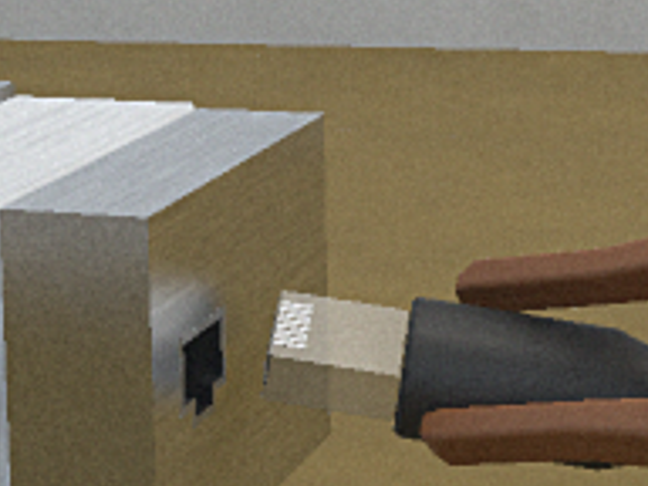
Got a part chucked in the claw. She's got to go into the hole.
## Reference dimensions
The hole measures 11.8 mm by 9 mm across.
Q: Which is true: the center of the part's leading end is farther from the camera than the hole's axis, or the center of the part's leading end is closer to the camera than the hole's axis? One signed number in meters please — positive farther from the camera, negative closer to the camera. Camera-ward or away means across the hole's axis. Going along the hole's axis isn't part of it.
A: +0.0102

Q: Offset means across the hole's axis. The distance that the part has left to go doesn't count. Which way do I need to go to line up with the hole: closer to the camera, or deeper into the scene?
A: Closer to the camera.

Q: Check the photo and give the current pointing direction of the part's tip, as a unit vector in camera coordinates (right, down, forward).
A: [-0.98, -0.15, 0.12]

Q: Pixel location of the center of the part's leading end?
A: [271, 344]

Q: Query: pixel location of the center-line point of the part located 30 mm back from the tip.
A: [536, 387]

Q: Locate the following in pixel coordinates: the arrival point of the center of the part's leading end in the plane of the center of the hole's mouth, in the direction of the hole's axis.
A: [235, 341]

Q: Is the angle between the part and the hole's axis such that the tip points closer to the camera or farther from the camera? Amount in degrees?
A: Closer, 16°

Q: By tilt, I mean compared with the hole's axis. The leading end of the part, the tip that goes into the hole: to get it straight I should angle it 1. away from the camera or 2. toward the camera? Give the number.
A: 1

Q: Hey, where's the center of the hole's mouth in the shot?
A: [202, 361]

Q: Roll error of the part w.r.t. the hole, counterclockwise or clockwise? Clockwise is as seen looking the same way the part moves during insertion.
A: Counterclockwise

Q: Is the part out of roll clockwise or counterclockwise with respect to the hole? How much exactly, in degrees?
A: Counterclockwise, 22°
